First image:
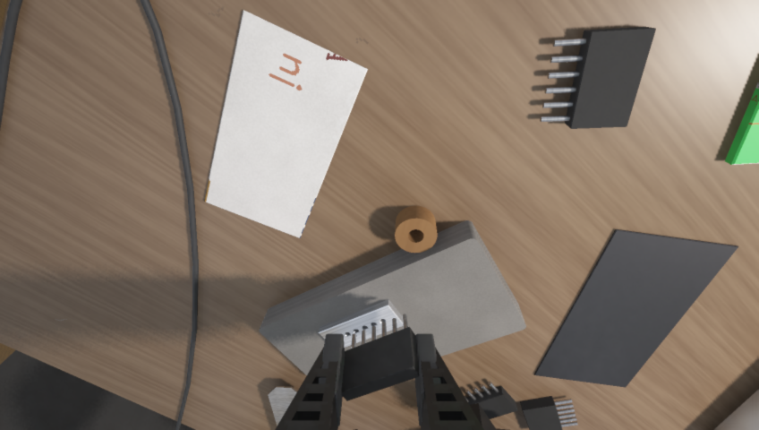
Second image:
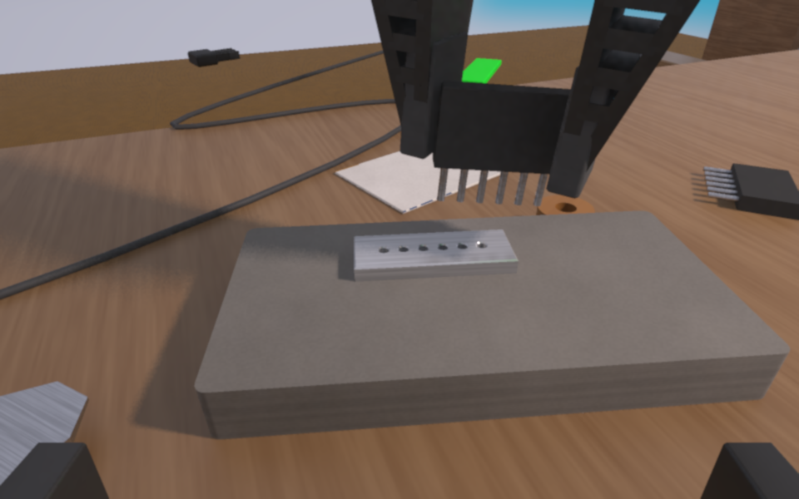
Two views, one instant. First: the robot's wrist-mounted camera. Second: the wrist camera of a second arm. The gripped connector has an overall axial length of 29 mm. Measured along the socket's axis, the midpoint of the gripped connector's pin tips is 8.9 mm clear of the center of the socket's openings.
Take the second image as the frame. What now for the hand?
Swing the gripped connector's rear end 4° left, pivoting on its leading end. Turn it 3° counterclockwise, as seen from its rear end. Move the gripped connector 0.014 m left and 0.010 m towards the camera. Then guide it straight in.
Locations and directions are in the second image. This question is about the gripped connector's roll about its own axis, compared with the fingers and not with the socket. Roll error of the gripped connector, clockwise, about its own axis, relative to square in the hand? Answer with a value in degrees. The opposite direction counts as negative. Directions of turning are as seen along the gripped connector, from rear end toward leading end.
-28
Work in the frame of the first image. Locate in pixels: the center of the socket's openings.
(360, 329)
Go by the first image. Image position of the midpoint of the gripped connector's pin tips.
(379, 325)
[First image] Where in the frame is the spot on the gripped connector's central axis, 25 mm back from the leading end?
(378, 374)
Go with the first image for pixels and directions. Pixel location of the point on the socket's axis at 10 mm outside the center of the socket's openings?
(358, 346)
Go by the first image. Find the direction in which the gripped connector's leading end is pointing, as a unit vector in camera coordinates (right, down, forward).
[0.00, -0.49, 0.87]
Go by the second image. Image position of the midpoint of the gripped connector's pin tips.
(489, 202)
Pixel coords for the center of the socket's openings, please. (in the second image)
(433, 247)
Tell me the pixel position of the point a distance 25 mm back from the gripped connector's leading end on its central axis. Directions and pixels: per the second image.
(506, 107)
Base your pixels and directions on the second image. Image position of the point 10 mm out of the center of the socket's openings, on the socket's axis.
(434, 213)
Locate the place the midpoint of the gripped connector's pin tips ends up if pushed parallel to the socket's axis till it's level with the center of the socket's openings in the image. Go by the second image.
(486, 231)
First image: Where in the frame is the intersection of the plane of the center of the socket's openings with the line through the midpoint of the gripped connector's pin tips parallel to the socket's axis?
(380, 310)
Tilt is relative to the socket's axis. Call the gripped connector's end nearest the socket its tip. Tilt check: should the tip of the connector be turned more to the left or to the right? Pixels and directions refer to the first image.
right
